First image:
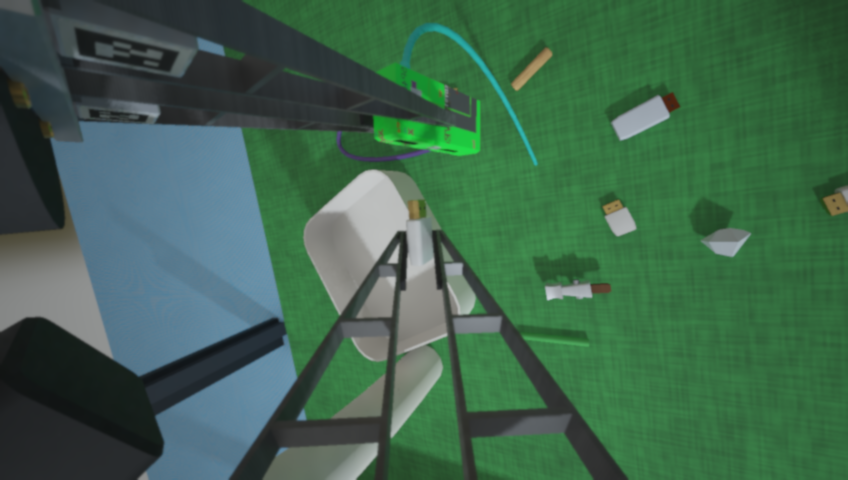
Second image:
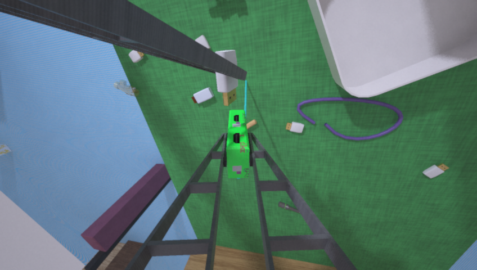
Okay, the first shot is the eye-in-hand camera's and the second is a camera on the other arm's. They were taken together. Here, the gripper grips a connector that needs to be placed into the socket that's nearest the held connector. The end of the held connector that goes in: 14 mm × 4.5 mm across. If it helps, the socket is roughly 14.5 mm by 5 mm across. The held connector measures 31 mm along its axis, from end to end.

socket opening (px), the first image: [406, 142]
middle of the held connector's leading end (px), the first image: [417, 199]
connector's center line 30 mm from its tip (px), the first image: [422, 260]
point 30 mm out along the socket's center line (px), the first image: [408, 205]
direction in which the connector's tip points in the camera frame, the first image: [-0.07, -0.99, -0.13]
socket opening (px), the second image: [236, 137]
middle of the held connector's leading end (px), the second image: [229, 102]
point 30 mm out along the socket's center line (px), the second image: [235, 99]
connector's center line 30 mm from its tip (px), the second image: [225, 52]
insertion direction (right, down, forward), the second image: [0.00, 0.85, 0.53]
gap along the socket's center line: 27.2 mm
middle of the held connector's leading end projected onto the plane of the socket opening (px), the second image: [230, 136]
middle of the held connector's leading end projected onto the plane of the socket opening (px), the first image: [416, 141]
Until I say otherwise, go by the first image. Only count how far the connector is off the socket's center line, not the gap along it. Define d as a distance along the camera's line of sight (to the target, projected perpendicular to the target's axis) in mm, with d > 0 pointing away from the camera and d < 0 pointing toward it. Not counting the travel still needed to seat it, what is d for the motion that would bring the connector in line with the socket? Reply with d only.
1.4
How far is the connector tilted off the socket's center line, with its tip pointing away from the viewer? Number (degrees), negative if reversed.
0
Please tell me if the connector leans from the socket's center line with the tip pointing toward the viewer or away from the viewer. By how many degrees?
0 degrees
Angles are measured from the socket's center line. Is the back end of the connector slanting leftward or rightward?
It slants rightward.
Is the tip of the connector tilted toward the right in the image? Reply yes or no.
no
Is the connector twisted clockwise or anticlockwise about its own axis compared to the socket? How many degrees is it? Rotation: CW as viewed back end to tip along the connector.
clockwise, 22 degrees
